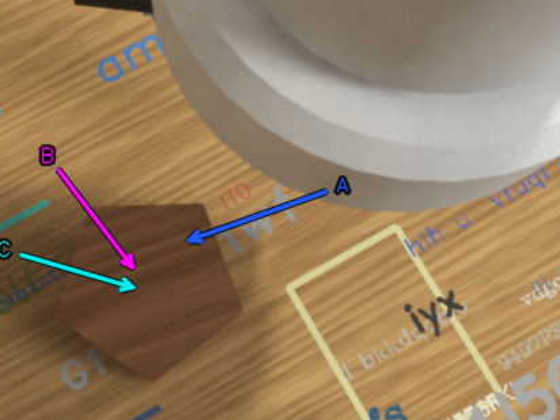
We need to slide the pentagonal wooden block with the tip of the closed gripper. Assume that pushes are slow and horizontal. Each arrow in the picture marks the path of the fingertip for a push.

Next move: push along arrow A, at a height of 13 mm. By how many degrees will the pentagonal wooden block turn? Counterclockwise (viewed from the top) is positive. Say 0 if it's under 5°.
20
